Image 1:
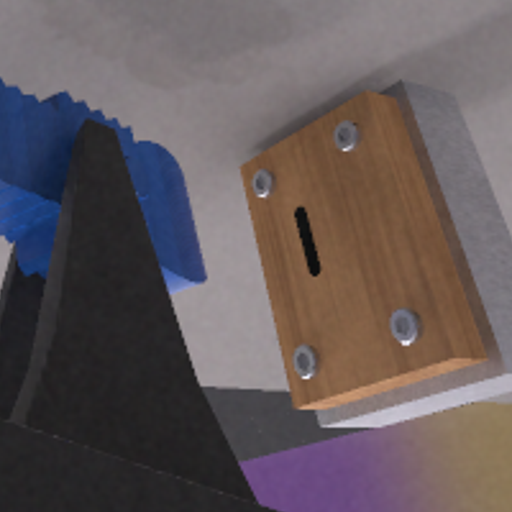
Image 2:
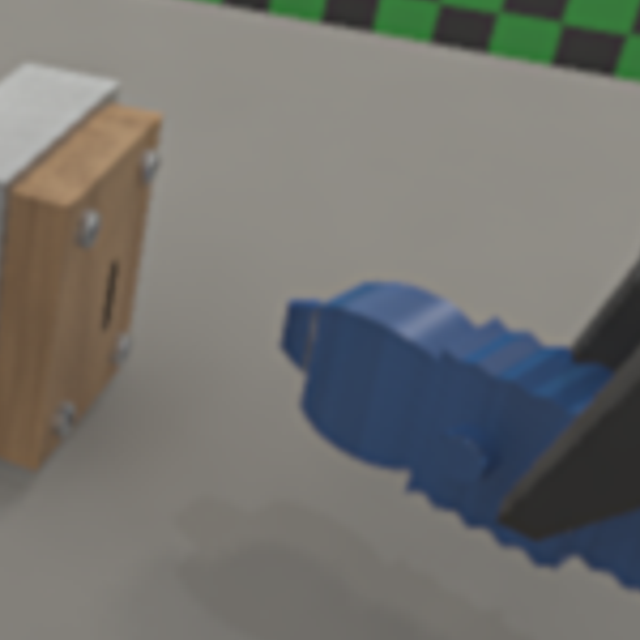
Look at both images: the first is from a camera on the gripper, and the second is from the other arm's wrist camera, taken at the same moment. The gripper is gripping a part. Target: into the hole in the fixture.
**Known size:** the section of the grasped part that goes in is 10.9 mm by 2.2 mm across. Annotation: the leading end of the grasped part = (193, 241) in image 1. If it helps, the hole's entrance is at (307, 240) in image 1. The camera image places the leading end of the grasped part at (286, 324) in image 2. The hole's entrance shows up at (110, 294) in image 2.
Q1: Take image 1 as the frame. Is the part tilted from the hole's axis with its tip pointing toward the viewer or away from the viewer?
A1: Away
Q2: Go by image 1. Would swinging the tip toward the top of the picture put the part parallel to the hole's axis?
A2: Yes
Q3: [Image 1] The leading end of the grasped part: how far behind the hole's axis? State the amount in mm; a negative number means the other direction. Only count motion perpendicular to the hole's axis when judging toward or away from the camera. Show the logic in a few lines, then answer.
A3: Image 1: tip at (193, 241), hole at (307, 240)
Image 2: tip at (286, 324), hole at (110, 294)
Let g be the gap along the axis, d the offset away from image 1's camera, and s the offset downward in image 1
s ≈ 2.3 mm
In image 1 it looks 16.5 mm out along the axis: 0.69 g + 0.72 d - 0.01 s = 16.5
In image 2 it looks 21.1 mm out along the axis: 0.97 g + 0.26 d - 0.04 s = 21.1
Solving: g = 21.1 mm, d = 2.7 mm
So: 2.7
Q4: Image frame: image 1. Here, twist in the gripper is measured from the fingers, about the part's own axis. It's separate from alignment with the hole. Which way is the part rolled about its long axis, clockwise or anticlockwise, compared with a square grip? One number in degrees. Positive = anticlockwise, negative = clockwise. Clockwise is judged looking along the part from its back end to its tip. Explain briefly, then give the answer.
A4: Across its tip, its midline runs from (188, 217) to (199, 266)
Square in the fingers, that would run from (181, 222) to (206, 261)
So it's rolled about 21° clockwise
So: -21
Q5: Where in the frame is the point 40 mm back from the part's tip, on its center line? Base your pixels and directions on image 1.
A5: (27, 171)
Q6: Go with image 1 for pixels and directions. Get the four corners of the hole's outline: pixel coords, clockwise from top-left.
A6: (293, 210), (304, 204), (322, 273), (310, 278)
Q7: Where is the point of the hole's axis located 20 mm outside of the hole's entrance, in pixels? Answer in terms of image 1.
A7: (212, 227)
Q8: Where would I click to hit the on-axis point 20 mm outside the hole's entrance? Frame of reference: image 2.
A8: (266, 340)
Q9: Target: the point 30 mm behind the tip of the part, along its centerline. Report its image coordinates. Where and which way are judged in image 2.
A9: (528, 445)
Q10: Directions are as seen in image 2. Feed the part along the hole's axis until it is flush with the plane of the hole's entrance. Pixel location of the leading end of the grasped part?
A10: (120, 277)
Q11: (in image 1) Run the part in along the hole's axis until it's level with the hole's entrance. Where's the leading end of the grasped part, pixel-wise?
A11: (295, 254)
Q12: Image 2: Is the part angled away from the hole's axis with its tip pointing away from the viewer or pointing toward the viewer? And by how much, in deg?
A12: Away, 18 degrees
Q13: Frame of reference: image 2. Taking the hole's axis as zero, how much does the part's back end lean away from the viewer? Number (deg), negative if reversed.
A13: -18
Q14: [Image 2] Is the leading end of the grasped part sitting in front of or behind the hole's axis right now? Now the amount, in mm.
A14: Behind, 2.1 mm
